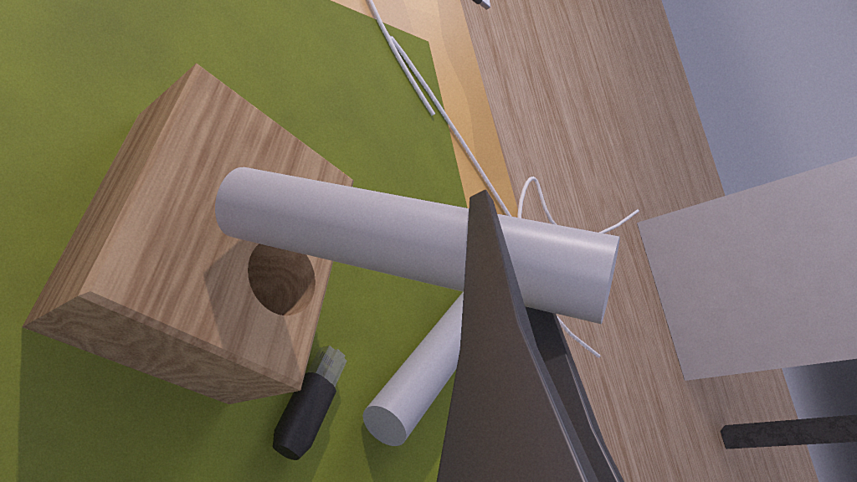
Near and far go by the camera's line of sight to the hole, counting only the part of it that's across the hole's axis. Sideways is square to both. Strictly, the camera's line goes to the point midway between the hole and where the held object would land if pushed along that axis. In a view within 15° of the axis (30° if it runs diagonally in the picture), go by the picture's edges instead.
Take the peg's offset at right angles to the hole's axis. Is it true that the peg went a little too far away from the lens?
No
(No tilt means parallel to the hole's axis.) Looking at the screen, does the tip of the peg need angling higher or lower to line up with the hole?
Lower
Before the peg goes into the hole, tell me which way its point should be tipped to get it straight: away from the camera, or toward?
Away
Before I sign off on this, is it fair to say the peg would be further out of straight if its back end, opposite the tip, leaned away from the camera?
Yes
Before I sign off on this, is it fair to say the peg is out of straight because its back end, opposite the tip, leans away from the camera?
Yes
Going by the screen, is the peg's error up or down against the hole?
The error is up on the screen.
